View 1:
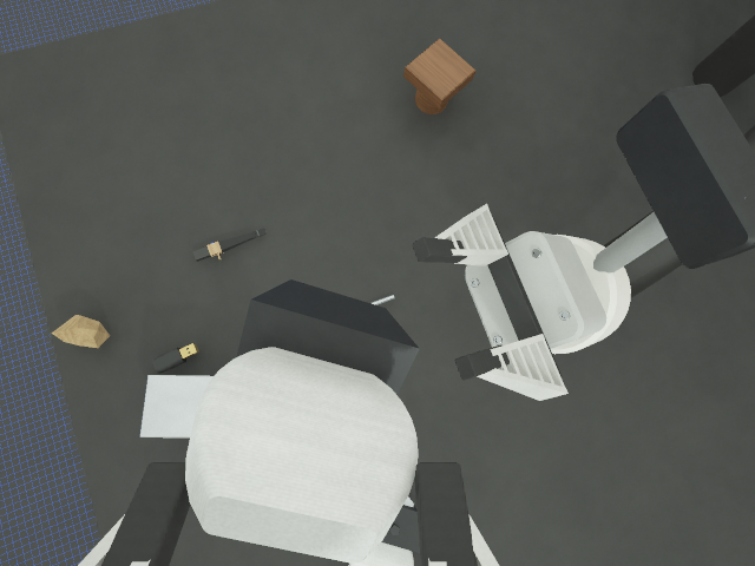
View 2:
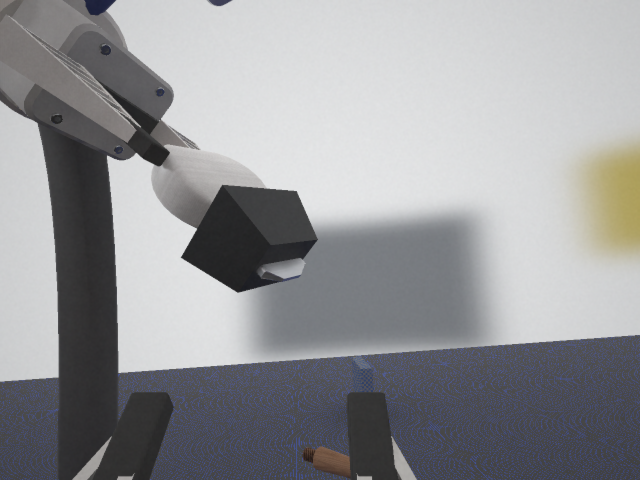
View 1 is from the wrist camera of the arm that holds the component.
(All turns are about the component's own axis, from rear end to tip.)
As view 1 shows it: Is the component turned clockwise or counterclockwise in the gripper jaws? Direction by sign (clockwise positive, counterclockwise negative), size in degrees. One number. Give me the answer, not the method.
19.4

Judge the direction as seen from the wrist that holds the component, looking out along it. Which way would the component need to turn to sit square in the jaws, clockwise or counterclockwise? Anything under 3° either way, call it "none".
counterclockwise

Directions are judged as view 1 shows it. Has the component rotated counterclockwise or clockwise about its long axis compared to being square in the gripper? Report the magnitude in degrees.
clockwise, 19.4°
